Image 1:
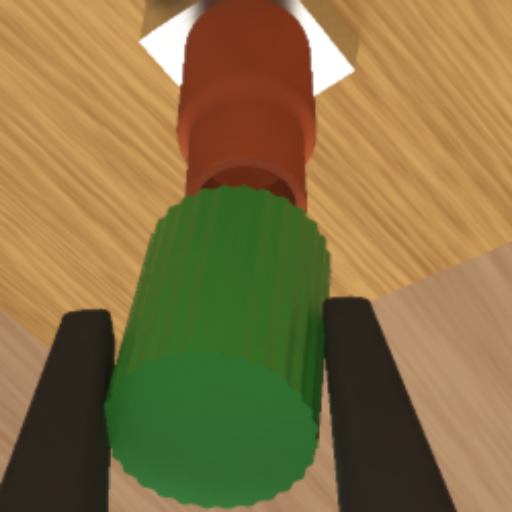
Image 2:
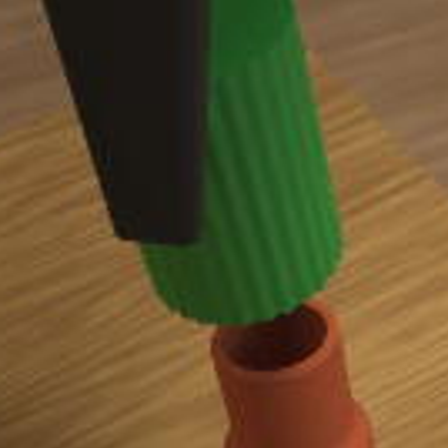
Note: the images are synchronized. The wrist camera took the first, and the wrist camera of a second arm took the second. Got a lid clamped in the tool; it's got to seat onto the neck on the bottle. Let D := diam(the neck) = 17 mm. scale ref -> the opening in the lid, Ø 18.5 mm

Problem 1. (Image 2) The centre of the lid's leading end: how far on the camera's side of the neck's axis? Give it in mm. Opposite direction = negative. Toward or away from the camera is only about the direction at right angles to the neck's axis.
0.4
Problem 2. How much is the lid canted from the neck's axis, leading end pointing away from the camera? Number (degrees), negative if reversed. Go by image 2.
5
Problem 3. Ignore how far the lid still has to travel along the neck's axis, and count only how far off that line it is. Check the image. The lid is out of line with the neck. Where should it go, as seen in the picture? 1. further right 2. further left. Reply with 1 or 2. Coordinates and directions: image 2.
1
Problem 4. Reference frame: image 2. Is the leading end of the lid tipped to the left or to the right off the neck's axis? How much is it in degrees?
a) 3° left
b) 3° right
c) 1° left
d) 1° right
b
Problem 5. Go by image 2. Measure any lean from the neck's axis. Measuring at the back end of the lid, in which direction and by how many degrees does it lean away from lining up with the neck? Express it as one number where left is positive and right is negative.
+3°
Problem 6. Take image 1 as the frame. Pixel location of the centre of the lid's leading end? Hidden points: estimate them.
(239, 262)
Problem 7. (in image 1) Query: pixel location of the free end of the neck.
(245, 208)
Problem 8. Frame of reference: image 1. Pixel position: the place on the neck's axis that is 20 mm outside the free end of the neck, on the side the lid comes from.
(244, 301)
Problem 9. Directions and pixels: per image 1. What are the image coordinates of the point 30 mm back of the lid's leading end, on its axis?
(211, 426)
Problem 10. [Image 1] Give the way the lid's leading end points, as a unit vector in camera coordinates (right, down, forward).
[0.07, -0.57, 0.82]
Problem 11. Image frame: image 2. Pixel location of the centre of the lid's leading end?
(247, 256)
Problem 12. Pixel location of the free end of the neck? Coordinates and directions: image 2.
(274, 334)
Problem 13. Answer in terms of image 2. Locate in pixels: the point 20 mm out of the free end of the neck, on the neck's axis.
(244, 205)
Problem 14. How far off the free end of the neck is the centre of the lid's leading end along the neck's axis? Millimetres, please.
13.1 mm
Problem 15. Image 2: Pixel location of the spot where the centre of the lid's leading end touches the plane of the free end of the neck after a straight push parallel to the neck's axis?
(266, 338)
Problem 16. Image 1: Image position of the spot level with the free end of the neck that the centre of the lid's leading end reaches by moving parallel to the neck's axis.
(240, 203)
